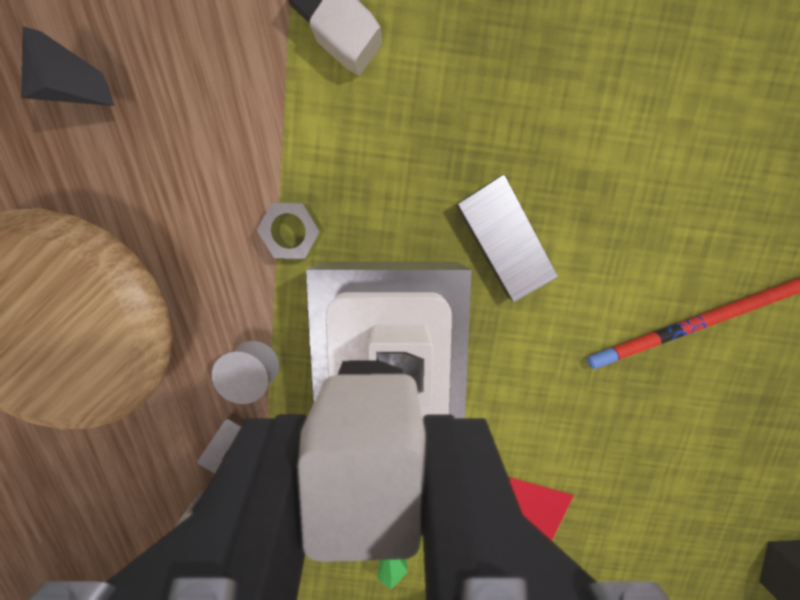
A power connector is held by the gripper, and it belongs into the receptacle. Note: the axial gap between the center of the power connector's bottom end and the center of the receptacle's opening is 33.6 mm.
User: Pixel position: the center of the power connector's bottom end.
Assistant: (373,389)

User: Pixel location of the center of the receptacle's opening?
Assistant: (400,375)

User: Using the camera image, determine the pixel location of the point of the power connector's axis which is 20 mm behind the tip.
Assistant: (368,435)

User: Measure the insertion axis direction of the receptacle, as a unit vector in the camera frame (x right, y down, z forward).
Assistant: [0.00, -0.22, 0.98]

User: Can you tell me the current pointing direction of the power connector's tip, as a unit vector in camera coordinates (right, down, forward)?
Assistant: [-0.03, -0.20, 0.98]

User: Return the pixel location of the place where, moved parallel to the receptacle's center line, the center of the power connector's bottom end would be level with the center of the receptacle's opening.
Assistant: (380,344)

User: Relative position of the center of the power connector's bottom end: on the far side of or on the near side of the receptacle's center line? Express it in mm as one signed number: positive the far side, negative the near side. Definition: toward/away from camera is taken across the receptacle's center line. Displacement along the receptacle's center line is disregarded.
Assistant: -10.4

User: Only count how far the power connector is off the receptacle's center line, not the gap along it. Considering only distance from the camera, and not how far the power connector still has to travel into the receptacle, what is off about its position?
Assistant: It is too close to the camera

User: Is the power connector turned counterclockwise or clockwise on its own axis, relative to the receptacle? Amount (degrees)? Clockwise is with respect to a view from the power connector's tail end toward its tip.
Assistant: 0 degrees

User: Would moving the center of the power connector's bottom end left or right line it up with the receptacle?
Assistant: right

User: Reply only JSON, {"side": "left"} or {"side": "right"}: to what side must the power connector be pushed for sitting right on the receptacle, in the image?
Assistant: {"side": "right"}
